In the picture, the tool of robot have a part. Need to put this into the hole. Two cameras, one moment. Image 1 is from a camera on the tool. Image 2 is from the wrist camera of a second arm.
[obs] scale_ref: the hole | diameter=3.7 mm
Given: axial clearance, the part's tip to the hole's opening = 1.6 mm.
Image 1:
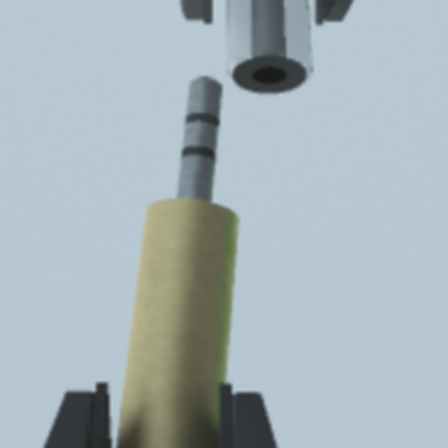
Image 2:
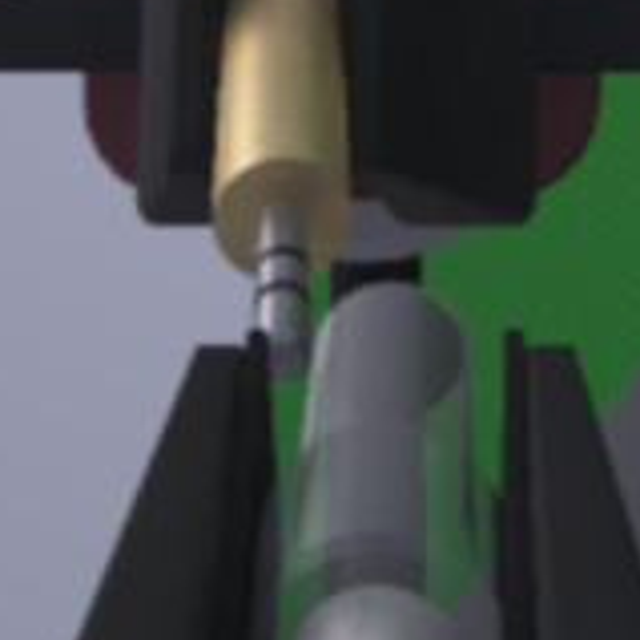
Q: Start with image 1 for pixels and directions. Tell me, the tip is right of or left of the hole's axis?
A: Left
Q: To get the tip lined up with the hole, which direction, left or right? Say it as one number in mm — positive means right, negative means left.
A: 7
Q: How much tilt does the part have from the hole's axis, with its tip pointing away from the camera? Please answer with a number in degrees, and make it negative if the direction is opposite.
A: -5
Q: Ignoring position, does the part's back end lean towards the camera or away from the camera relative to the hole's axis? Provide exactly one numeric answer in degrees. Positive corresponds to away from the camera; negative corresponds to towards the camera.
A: 5
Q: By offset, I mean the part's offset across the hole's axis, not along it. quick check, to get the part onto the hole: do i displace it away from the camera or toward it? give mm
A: away from the camera, 2 mm
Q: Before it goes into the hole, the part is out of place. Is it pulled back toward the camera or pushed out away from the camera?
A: Pulled back
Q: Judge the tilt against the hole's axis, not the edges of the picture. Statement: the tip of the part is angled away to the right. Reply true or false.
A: true
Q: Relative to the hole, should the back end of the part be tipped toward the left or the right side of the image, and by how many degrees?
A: Toward the right side, 5 degrees
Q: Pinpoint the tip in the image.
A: [206, 81]
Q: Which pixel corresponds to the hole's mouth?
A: [269, 75]
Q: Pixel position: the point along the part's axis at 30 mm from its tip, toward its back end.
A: [173, 393]
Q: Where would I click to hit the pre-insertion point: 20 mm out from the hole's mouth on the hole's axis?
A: [275, 262]
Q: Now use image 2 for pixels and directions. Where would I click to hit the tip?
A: [282, 361]
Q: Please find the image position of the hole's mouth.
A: [394, 353]
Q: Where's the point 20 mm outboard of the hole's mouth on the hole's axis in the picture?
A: [404, 182]
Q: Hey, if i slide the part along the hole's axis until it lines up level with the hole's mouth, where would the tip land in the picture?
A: [279, 378]
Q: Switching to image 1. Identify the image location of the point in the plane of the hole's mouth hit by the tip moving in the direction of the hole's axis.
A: [206, 67]
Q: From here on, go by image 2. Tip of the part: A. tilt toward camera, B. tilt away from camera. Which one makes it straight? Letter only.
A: A
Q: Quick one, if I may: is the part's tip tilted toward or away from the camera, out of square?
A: Away
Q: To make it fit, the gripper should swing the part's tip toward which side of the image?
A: Left
